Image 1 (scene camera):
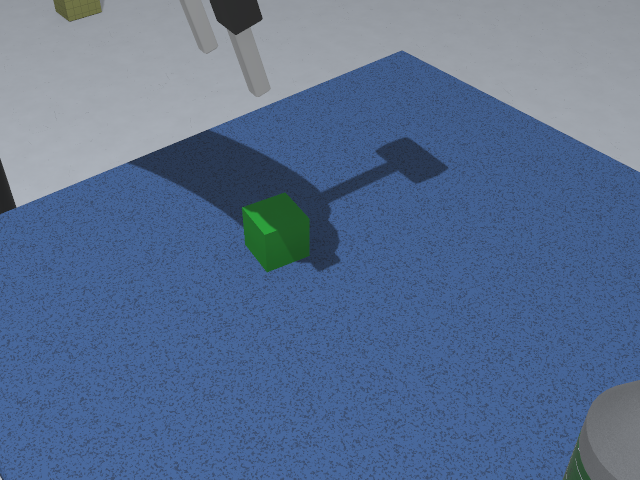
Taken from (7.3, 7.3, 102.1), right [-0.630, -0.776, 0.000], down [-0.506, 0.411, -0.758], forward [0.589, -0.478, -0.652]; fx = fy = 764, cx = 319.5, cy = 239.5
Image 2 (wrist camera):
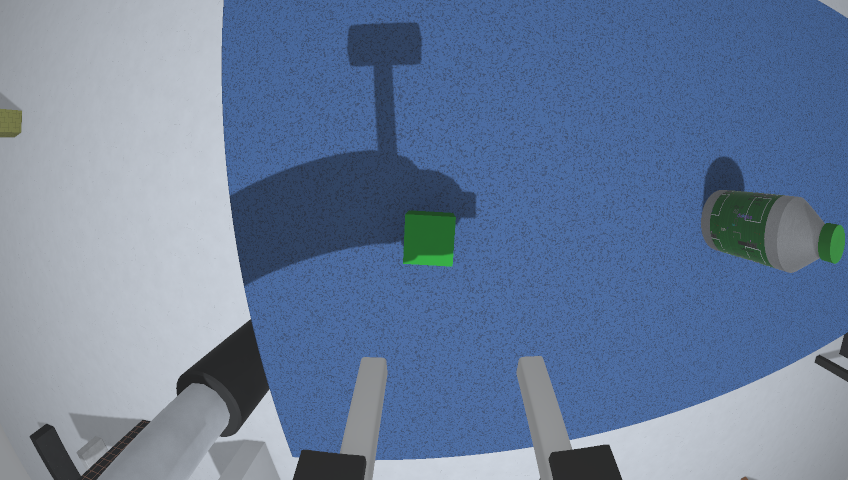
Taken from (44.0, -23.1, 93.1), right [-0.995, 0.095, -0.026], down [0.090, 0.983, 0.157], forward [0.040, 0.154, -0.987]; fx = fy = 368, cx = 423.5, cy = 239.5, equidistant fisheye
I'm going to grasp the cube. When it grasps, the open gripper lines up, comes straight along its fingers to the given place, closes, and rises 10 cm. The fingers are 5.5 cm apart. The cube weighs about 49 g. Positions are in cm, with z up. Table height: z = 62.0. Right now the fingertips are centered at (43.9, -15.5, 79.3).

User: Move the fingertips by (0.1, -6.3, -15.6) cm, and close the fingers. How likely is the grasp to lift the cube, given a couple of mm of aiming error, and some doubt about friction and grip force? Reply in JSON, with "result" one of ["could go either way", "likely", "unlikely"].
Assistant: {"result": "unlikely"}

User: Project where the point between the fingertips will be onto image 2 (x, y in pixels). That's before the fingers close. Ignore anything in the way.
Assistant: (434, 197)

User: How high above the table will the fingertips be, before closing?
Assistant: 1.7 cm
